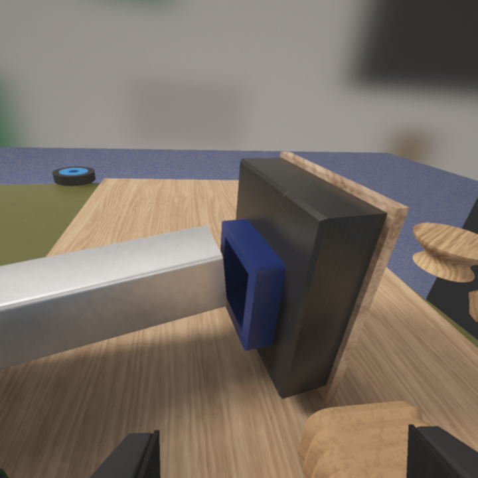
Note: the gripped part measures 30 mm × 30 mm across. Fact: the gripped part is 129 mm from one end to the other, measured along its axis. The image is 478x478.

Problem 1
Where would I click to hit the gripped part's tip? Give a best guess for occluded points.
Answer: (216, 264)
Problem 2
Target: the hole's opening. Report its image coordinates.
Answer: (233, 282)
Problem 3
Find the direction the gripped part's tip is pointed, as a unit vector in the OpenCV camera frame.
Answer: [0.94, -0.21, 0.26]
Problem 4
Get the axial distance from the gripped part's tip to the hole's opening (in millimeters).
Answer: 3.7 mm
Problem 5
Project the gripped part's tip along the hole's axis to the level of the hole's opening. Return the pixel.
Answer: (223, 263)
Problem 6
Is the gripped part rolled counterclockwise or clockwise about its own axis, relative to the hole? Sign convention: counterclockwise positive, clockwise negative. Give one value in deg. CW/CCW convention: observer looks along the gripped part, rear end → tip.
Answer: -1
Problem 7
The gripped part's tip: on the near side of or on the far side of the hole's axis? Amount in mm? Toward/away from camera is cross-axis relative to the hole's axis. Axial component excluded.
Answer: Far side, 12.1 mm
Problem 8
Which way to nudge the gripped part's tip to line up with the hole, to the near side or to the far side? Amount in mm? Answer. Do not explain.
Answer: Near side, 12.1 mm
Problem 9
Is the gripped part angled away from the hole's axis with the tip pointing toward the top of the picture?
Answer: Yes
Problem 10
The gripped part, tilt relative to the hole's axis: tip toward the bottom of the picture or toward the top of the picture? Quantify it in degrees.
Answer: Up, 6°
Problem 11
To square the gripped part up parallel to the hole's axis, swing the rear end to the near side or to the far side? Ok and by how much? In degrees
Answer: Near side, 5°
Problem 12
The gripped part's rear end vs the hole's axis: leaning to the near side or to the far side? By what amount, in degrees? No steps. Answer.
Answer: Far side, 5°
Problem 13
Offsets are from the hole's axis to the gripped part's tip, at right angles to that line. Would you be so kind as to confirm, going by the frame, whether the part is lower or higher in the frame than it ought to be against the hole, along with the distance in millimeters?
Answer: Higher, 9.3 mm
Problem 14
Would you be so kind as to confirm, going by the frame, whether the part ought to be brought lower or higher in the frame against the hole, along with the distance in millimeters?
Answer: Lower, 9.3 mm
